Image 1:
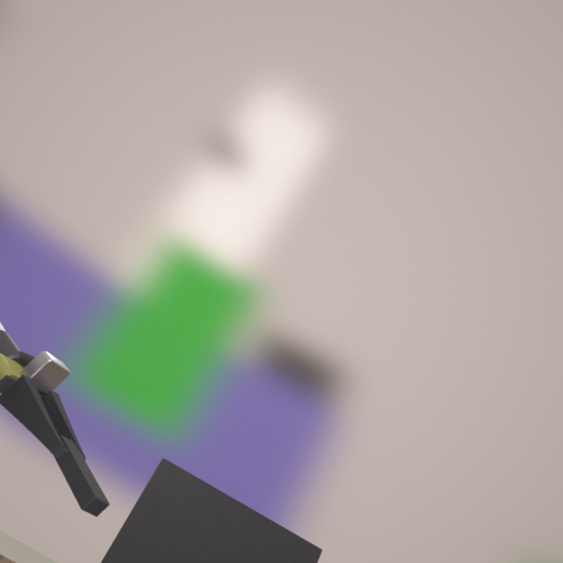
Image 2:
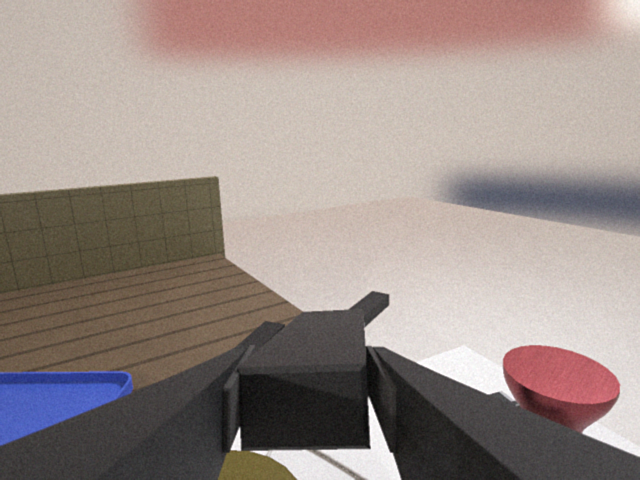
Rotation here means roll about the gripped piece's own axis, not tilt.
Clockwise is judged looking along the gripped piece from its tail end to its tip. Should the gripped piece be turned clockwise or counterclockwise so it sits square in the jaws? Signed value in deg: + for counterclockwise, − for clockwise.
-4
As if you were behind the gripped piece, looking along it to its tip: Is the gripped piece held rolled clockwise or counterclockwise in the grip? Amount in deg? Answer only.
Counterclockwise, 4 deg
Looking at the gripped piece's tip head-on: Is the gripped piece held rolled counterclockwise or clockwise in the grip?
Clockwise
